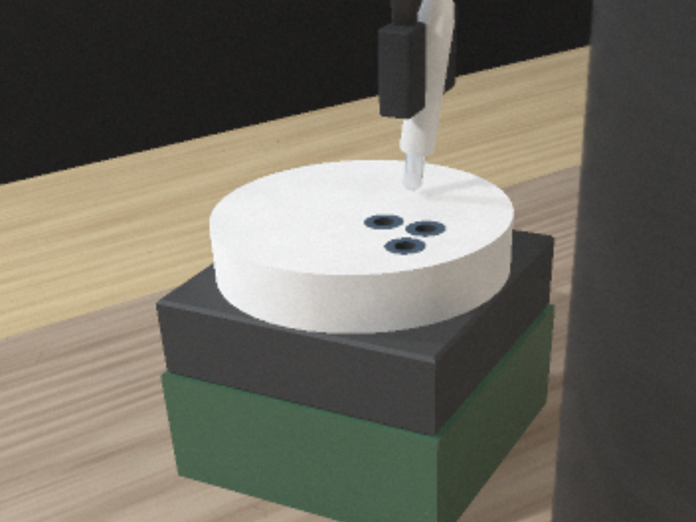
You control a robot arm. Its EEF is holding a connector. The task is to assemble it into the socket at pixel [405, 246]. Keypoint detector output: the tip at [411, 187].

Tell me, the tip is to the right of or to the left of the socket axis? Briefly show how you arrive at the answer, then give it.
Tip at [411, 187], socket at [405, 246]
Gap along the axis ≈ 2.5 mm
Pushed straight in, it lands at [411, 196]
Its miss has a component of 6.6 px right
Scale that way ≈ 3.7 px/mm
Offset = 6.6 / 3.7 = 1.8 mm
Answer: right
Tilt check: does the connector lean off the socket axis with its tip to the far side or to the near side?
far side
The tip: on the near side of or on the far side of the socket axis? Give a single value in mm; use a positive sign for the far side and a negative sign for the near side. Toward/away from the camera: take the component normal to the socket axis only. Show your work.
Tip at [411, 187], socket at [405, 246]
Gap along the axis ≈ 2.5 mm
Pushed straight in, it lands at [411, 196]
Its miss has a component of 49.7 px to the far side
Scale that way ≈ 1.41 px/mm
Offset = 49.7 / 1.41 = 35.2 mm
Answer: 35.2
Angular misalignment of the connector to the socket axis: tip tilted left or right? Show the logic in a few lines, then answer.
Tip at [411, 187]
30 mm back along its center line: [427, 76]
If it were straight, that would be at [410, 71]
The difference has a component of 16.5 px right
At about 3.83 px/mm, that's 16.5 / 3.83 = 4.3 mm
Its upper end leans asin(4.3 / 30) = 8° that way, so its tip points left
Answer: left
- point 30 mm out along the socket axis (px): [404, 123]
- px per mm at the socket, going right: 3.9
